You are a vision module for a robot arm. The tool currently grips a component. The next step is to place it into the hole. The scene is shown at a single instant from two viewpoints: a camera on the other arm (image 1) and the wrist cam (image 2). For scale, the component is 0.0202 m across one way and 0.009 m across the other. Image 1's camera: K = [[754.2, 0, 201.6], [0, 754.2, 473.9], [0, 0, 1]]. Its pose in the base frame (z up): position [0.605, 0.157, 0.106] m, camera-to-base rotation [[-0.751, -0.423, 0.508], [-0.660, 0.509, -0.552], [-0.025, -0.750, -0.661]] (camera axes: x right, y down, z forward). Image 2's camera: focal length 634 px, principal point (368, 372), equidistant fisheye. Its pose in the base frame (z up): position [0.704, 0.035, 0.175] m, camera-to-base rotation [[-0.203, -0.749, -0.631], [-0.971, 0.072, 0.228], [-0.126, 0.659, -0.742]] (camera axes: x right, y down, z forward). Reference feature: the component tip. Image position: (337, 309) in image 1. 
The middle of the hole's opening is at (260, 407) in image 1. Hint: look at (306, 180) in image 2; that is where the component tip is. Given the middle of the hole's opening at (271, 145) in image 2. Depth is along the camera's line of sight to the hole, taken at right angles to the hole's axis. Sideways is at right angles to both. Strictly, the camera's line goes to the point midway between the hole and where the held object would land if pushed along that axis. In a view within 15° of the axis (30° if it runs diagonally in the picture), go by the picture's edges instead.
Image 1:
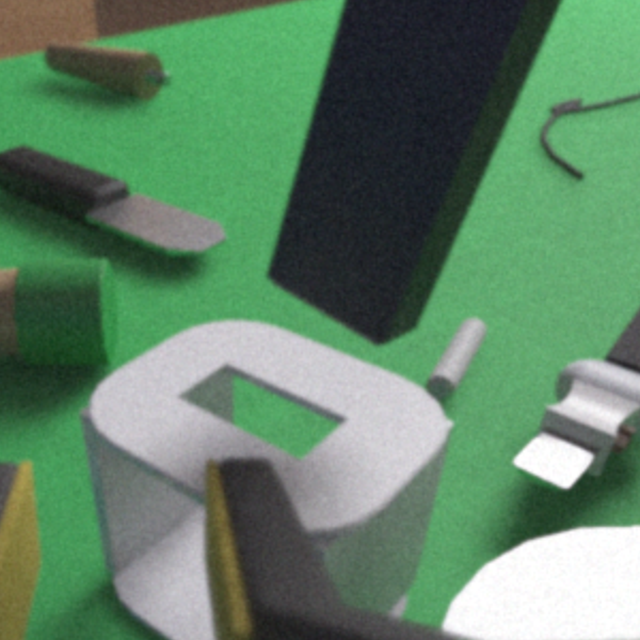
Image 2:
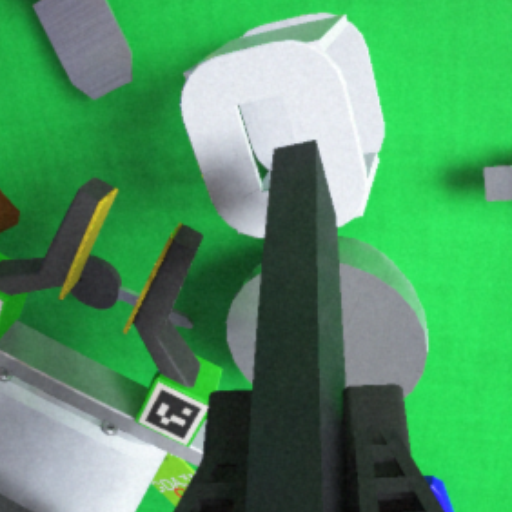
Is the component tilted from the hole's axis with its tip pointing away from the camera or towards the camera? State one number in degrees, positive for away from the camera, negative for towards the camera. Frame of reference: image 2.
0
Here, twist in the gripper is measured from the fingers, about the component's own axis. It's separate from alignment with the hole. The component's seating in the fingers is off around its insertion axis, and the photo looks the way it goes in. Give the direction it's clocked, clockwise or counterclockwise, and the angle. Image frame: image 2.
counterclockwise, 12°
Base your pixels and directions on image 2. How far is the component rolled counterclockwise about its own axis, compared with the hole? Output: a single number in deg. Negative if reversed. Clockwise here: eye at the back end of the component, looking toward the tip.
-2
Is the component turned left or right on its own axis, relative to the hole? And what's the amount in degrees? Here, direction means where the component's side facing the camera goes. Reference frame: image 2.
2 deg right
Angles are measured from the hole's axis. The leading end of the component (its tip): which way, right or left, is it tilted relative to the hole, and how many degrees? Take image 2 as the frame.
Left, 13°
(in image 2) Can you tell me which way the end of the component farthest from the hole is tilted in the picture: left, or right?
Right
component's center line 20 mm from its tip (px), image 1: (389, 166)
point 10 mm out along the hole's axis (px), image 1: (262, 349)
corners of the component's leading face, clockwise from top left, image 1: (275, 286), (302, 276), (401, 334), (376, 346)
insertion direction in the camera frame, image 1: [0.03, 0.75, 0.66]
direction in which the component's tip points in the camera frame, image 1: [-0.20, 0.74, 0.64]
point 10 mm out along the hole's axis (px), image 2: (259, 161)
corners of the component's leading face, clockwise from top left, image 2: (280, 149), (311, 142), (330, 210), (301, 216)
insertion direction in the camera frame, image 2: [0.13, -0.66, 0.74]
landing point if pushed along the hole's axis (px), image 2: (318, 157)
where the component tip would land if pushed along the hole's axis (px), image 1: (329, 388)
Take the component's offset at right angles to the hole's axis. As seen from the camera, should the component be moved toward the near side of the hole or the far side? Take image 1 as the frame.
near
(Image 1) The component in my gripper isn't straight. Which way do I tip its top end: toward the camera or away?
Toward the camera.
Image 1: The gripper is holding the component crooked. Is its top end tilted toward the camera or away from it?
away
